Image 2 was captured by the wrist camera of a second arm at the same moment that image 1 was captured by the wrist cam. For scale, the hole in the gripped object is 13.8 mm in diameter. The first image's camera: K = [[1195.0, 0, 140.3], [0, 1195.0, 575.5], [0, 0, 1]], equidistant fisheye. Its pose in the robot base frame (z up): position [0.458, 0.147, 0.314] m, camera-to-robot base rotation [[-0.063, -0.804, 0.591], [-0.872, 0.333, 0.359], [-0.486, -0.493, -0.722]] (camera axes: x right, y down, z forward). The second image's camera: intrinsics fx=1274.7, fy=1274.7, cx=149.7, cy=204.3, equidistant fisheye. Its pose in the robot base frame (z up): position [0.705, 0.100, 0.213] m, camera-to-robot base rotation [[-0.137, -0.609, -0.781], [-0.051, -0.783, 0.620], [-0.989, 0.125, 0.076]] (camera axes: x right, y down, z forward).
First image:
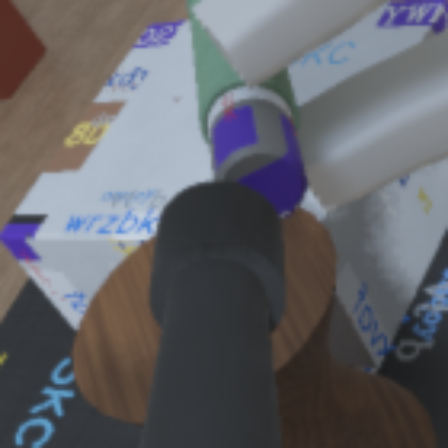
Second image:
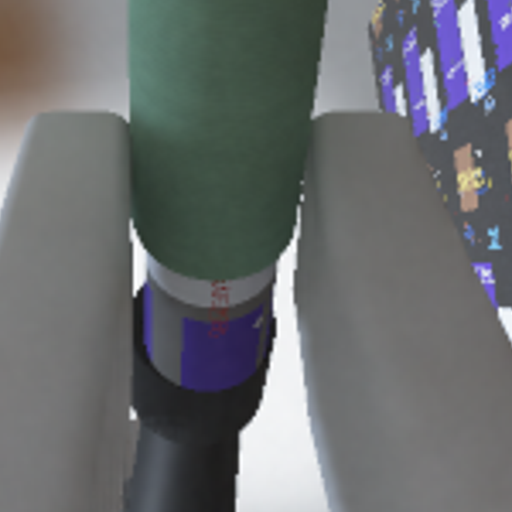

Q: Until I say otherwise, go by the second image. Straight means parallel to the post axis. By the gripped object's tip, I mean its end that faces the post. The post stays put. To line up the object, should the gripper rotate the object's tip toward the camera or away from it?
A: Rotate the tip 4° away from the camera.

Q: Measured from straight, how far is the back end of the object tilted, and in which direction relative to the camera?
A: 4°, away from the camera

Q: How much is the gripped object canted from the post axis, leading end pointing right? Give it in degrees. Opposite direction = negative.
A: 1

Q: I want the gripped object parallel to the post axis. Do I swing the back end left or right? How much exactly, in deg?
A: right, 1°

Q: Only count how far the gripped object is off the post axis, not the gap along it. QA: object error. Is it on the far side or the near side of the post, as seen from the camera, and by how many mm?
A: Far side, 6.8 mm

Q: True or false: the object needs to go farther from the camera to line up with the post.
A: False

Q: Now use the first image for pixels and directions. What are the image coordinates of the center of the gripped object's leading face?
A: (219, 234)

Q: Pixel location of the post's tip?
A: (261, 188)

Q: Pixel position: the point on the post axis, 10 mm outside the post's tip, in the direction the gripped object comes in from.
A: (267, 225)

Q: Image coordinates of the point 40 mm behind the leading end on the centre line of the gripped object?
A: (212, 430)

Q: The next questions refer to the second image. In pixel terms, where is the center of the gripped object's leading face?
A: (202, 322)

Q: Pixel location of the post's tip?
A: (206, 343)

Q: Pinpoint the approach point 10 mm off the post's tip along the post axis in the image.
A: (202, 390)

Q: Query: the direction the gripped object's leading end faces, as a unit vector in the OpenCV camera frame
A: [0.02, -0.57, -0.82]

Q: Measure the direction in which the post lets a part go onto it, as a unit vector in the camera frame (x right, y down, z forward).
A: [0.00, -0.62, -0.78]

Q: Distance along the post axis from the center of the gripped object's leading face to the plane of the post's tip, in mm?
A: 6.5 mm

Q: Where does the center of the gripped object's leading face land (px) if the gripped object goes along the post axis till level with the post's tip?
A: (204, 289)

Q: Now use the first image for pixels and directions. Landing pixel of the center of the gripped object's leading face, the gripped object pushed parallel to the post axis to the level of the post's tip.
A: (217, 210)

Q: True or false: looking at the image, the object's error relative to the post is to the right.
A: False

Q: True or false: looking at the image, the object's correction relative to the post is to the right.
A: True
